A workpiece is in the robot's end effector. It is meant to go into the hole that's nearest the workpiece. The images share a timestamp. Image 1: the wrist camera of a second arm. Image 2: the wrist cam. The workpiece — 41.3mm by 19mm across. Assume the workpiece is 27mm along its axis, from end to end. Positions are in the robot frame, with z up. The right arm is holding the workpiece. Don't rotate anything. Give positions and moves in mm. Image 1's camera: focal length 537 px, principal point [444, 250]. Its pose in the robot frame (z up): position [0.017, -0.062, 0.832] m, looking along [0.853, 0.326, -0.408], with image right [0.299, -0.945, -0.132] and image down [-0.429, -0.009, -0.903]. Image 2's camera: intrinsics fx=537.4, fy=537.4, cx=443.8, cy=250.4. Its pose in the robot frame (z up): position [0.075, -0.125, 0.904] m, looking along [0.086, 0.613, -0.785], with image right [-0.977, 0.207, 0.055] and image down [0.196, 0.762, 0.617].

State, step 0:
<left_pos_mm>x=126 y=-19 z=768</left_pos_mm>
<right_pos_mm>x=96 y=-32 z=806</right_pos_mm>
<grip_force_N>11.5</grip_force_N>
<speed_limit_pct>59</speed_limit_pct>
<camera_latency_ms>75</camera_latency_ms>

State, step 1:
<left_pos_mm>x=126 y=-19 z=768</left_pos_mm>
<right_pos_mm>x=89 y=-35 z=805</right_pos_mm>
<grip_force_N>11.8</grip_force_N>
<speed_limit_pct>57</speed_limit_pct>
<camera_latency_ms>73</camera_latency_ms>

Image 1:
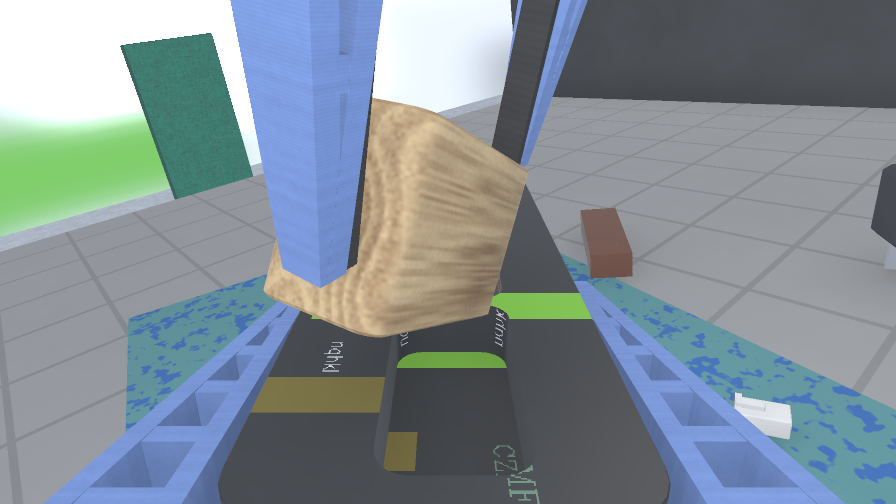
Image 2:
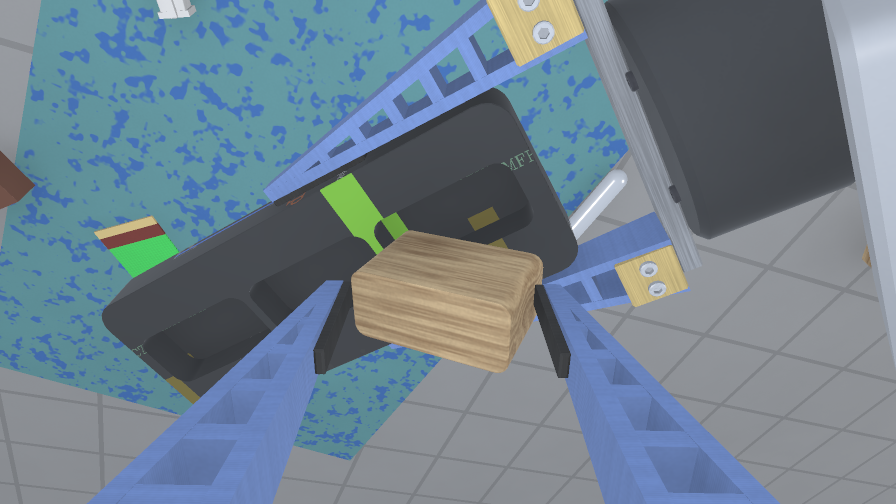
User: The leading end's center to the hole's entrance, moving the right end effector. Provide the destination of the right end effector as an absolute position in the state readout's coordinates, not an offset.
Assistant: x=91 y=-42 z=791

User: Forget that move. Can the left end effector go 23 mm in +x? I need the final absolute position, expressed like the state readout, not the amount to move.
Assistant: x=149 y=-19 z=768
